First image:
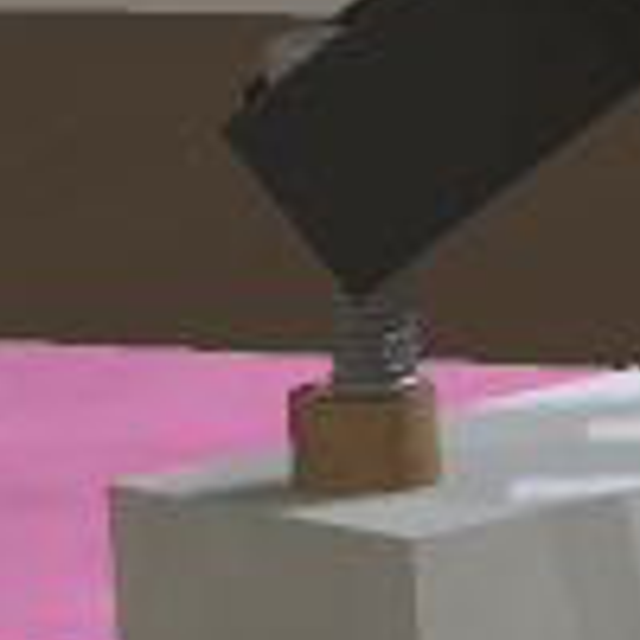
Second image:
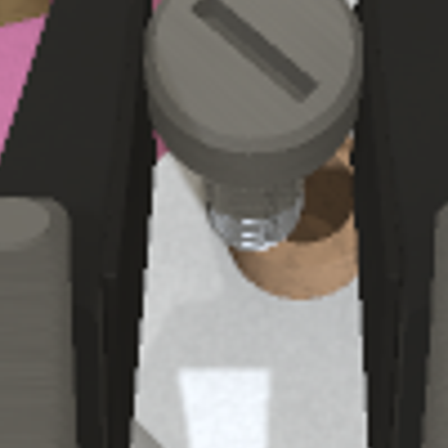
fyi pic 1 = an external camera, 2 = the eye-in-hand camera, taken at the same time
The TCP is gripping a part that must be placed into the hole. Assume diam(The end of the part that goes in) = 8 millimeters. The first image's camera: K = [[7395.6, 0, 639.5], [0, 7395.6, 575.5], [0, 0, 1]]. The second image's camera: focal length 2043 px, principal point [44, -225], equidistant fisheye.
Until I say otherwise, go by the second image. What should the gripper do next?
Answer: Shift the part 4.1 mm right and 1.8 mm to the far side. Then guide it straight in.
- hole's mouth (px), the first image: [361, 389]
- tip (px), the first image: [376, 384]
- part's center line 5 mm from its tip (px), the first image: [372, 327]
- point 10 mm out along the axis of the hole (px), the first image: [354, 275]
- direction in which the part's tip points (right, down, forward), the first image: [0.05, 0.98, 0.21]
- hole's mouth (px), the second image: [303, 193]
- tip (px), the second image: [252, 207]
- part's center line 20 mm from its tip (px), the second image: [253, 107]
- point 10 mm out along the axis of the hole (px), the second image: [306, 146]
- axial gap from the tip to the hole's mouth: 1.1 mm
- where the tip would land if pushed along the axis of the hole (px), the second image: [252, 212]
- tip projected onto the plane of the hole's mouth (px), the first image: [376, 397]
